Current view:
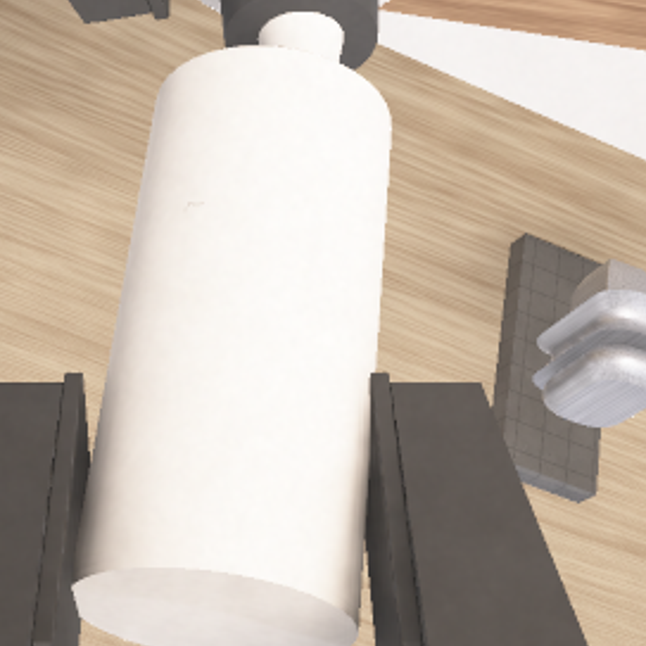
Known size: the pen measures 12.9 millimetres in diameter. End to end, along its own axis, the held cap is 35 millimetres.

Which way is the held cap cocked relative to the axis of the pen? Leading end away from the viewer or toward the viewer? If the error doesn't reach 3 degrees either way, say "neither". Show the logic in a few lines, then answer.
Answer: If it were straight, the held cap would be seen about 54° from end-on
It's seen about 54° from end-on
Its tail end leans 54 - 54 = 0°
So: neither

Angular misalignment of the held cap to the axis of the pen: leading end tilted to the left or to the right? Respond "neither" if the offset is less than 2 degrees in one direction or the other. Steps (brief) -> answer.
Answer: Leading end at [273, 116]
30 mm back along its center line: [222, 530]
If it were straight, that would be at [283, 533]
The difference has a component of 60.8 px to the left
At about 17.12 px/mm, that's 60.8 / 17.12 = 3.6 mm
Its tail end leans asin(3.6 / 30) = 7° that way, so its leading end points to the right
So: right

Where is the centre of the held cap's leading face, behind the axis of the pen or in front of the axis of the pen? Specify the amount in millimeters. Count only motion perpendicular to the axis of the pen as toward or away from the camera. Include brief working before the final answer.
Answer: Leading end at [273, 116], pen at [303, 100]
Gap along the axis ≈ 3.5 mm
Pushed straight on, it lands at [272, 77]
Its miss has a component of 24.4 px toward the viewer
Scale that way ≈ 8.31 px/mm
Offset = 24.4 / 8.31 = 2.9 mm
So: 2.9 mm in front
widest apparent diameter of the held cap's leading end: 236 px
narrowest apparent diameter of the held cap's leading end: 136 px
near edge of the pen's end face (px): [303, 84]
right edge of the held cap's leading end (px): [391, 124]
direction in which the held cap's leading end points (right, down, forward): [0.12, -0.81, 0.57]
